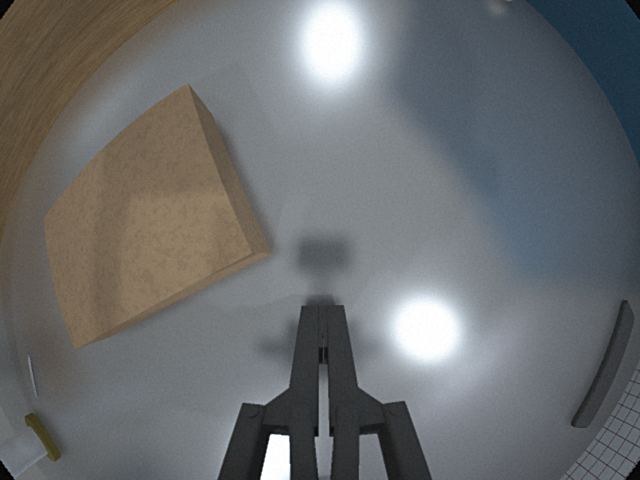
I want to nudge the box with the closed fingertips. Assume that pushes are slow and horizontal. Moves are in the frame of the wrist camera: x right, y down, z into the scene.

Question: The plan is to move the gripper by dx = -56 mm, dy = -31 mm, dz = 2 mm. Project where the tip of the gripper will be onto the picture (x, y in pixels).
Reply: (207, 247)

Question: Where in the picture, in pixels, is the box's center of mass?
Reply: (124, 232)

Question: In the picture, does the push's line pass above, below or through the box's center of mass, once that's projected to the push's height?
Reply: Above it

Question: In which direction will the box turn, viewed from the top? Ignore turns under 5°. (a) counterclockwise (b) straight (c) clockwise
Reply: a
